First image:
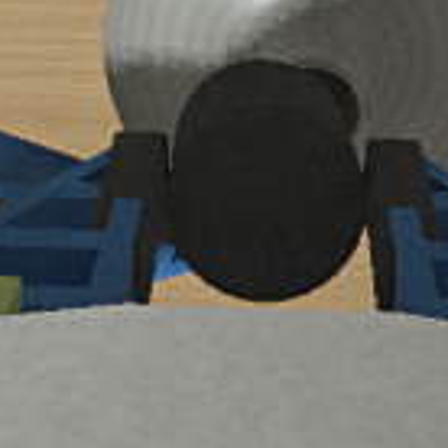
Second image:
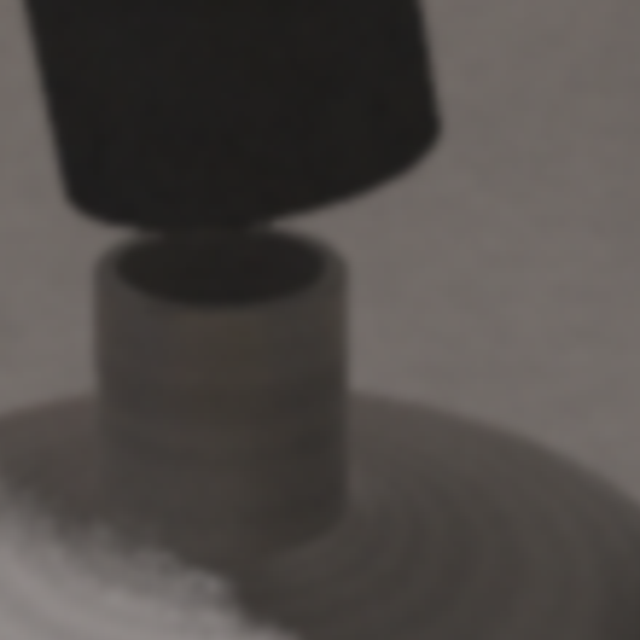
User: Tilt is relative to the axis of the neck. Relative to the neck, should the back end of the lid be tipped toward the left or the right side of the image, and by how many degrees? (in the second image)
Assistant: Toward the right side, 10 degrees

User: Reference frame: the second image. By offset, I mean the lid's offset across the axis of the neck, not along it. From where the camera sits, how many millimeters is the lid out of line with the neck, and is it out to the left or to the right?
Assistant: 2 mm, to the right

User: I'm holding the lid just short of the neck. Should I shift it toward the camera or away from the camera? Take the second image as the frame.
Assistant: I should shift it away from the camera.

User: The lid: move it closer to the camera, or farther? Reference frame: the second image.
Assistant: Farther
